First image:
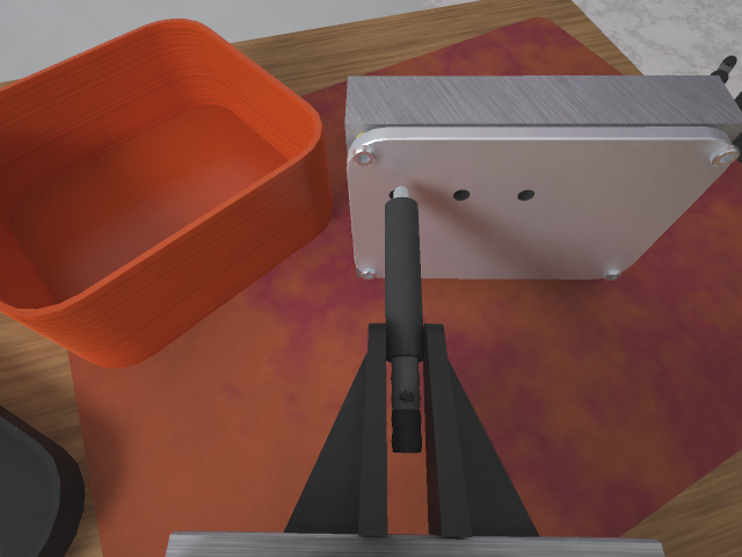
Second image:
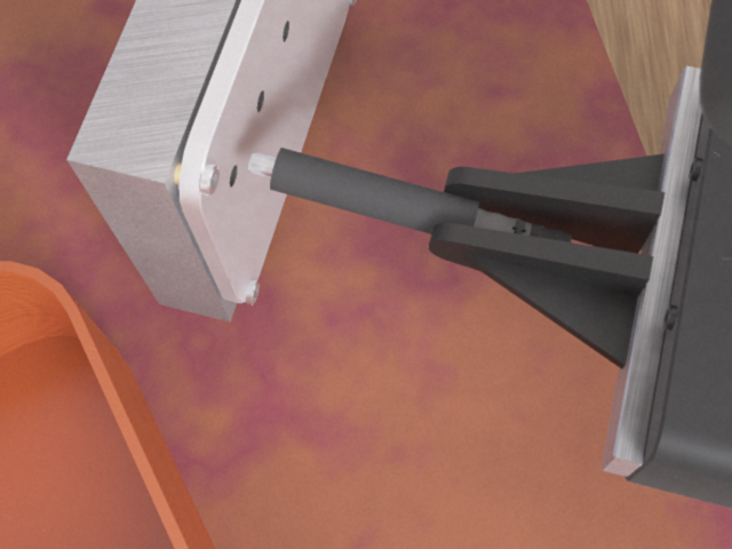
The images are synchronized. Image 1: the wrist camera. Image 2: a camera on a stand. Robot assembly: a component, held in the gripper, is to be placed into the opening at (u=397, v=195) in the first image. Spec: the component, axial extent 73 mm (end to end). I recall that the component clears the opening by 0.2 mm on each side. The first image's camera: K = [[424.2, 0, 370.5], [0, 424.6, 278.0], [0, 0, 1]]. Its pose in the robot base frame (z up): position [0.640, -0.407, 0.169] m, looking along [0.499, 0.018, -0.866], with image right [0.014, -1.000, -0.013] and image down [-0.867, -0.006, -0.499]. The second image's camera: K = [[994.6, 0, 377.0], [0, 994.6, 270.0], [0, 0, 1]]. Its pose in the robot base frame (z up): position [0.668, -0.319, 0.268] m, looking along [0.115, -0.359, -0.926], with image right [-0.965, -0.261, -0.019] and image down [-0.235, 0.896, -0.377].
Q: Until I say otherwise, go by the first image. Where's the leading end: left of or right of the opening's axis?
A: right

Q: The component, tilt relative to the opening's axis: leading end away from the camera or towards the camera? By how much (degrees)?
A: towards, 6 deg

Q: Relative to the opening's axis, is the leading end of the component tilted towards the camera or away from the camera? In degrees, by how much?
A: towards, 6 deg

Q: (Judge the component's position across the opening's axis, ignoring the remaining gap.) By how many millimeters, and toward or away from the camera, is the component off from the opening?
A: 8.1 mm toward the camera.

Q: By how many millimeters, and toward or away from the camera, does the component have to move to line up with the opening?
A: 8.1 mm away from the camera.
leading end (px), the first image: (401, 189)
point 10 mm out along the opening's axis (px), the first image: (397, 219)
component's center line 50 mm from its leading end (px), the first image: (404, 353)
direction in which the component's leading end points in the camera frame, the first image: [0.01, -0.91, 0.41]
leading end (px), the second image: (250, 161)
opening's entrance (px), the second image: (233, 176)
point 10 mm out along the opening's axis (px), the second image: (274, 185)
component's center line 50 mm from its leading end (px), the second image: (466, 221)
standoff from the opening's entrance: 5.1 mm
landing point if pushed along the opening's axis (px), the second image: (228, 156)
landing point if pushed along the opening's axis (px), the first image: (400, 177)

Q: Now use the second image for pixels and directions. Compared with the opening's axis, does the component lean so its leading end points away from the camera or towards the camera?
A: towards

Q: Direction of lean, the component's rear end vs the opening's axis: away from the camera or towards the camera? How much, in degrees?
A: away, 5 deg

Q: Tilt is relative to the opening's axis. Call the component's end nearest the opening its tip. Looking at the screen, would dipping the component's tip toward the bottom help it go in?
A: Yes

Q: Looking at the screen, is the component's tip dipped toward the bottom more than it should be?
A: No
